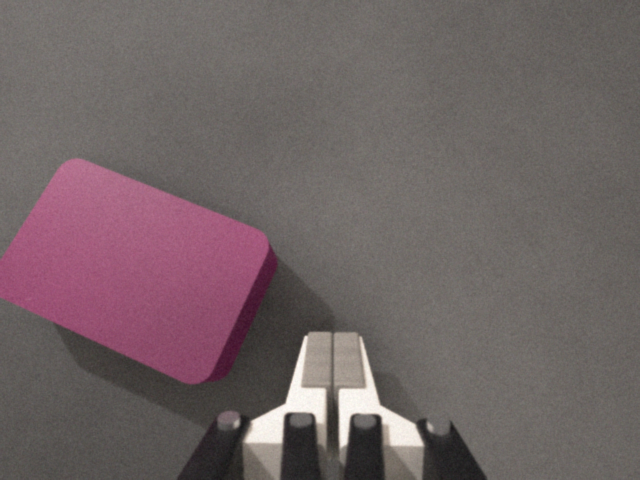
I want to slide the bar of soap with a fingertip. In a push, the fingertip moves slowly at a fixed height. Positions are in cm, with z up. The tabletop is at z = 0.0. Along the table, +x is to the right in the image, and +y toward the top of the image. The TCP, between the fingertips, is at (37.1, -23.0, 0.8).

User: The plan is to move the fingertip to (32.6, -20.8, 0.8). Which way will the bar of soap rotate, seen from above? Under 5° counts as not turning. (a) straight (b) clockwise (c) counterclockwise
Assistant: a
